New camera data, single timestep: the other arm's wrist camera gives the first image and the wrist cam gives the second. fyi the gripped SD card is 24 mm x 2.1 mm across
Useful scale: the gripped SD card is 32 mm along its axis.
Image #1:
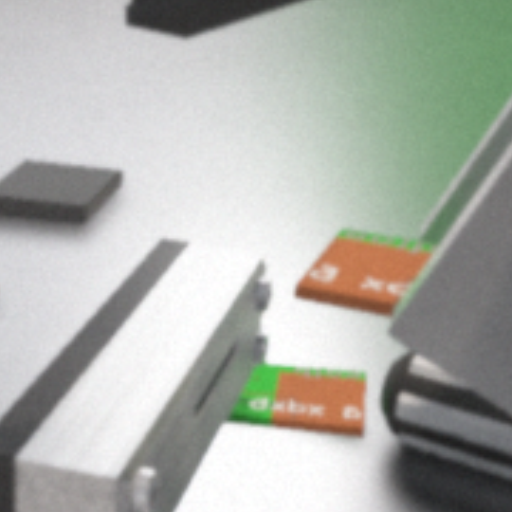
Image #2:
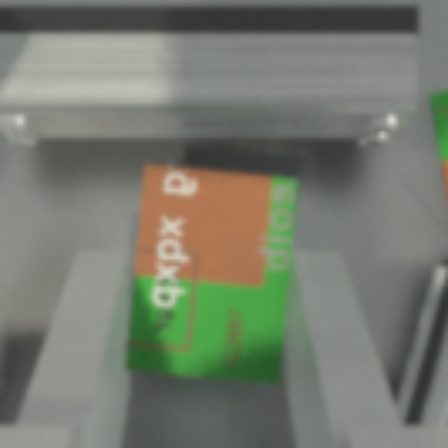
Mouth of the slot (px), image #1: (217,379)
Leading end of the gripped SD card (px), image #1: (318,261)
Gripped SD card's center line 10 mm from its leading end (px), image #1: (389,274)
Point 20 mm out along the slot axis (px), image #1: (352,401)
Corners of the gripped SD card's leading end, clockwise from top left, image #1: (341,227), (340,241), (292,299), (293,284)
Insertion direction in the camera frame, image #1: [-0.96, -0.13, 0.25]
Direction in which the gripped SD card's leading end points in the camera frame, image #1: [-0.93, -0.17, 0.33]
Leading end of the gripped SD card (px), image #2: (221,173)
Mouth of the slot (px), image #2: (226,123)
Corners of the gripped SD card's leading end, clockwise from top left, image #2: (145,164), (298,179), (297,181), (146,167)
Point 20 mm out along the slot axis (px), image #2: (226,234)
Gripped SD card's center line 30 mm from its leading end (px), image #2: (203,363)
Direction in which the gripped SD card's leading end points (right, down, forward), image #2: [0.09, -0.99, 0.13]
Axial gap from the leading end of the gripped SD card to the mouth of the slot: 13.6 mm
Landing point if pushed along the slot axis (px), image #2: (221,89)
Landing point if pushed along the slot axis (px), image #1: (223,248)
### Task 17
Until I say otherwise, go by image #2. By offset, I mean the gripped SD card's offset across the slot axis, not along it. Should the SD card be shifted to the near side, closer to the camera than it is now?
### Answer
No
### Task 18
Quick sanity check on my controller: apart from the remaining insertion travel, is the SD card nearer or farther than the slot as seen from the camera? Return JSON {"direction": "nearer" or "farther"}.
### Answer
{"direction": "nearer"}
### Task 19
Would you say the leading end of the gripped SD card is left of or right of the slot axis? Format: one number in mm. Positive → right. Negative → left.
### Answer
-0.8
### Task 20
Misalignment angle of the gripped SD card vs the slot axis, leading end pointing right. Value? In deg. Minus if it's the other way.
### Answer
5
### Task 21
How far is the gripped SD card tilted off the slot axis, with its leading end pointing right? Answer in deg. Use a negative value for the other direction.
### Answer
5
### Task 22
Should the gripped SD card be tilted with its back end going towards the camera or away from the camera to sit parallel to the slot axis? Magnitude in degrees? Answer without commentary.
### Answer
0°
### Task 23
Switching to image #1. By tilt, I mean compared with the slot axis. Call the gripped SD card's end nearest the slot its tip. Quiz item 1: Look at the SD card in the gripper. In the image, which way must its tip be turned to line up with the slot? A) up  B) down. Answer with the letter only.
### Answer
B
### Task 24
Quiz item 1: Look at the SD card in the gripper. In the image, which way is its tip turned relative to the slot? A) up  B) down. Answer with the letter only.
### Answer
A
